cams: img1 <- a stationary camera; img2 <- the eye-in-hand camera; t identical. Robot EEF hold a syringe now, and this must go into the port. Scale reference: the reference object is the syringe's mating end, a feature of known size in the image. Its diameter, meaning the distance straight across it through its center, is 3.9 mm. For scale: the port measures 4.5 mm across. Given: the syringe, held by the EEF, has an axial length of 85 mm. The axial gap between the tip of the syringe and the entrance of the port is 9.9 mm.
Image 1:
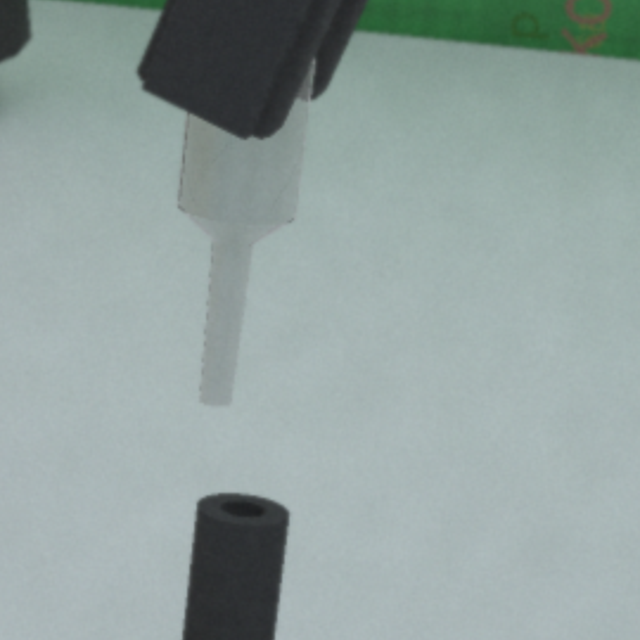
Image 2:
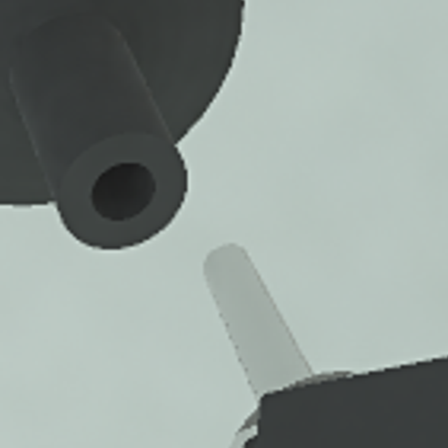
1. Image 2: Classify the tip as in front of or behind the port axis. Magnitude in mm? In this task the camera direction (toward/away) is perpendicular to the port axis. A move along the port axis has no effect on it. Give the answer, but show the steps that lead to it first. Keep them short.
Image 2: tip at (225,264), port at (123,191)
Image 1: tip at (215,401), port at (243,509)
Let g be the gap along the axis, d the offset away from image 2's camera, and s the offset to the right in image 2
s ≈ 4.1 mm
In image 2 it looks 7.1 mm out along the axis: 0.58 g + 0.81 d - 0.02 s = 7.1
In image 1 it looks 10.0 mm out along the axis: 0.94 g + 0.33 d + 0.03 s = 10.0
Solving: g = 9.9 mm, d = 1.8 mm
Final answer: behind, 1.8 mm
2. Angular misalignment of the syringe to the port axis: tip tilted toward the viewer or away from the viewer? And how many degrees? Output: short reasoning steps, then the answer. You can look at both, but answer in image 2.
If it were straight, the syringe would be seen about 39° from end-on
It's seen about 39° from end-on
Its back end leans 39 - 39 = 0°
Final answer: 0 degrees
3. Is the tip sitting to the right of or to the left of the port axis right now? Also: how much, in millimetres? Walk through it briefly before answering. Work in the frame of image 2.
Tip at (225,264), port at (123,191)
Gap along the axis ≈ 9.9 mm
Pushed straight in, it lands at (186,182)
Its miss has a component of 60.7 px to the right
Scale that way ≈ 14.85 px/mm
Offset = 60.7 / 14.85 = 4.1 mm
Final answer: right, 4.1 mm
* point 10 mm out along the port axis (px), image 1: (254,411)
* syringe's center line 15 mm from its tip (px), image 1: (231,252)
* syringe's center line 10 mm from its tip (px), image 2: (271,359)
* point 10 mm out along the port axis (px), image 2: (160,276)
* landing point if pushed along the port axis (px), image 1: (204,497)
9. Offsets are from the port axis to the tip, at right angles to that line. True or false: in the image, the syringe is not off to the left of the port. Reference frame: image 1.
False
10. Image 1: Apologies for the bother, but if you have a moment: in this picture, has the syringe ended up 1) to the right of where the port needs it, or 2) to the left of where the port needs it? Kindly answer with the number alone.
2
